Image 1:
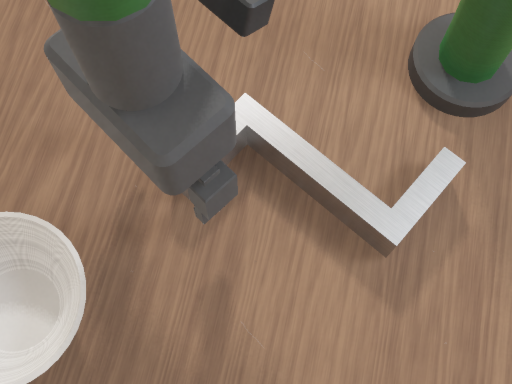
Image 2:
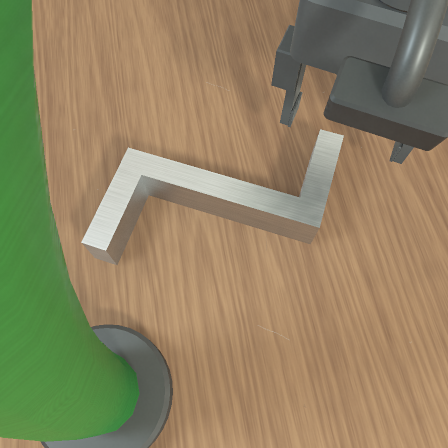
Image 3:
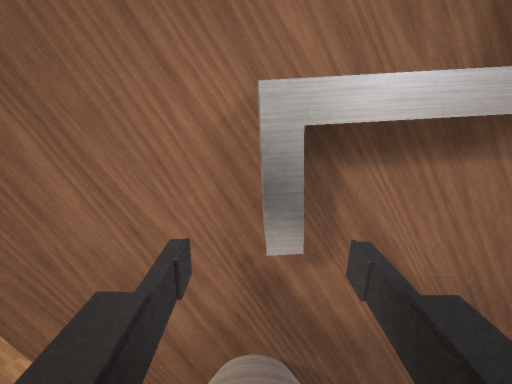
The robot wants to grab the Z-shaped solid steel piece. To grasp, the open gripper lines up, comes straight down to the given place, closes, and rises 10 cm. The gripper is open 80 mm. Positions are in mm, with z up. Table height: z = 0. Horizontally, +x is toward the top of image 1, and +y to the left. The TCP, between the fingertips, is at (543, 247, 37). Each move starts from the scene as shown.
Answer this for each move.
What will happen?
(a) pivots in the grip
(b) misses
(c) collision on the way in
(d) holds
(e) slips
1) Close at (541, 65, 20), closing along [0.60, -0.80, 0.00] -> c
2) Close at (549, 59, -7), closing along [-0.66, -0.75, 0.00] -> c
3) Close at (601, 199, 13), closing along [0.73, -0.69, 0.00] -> c
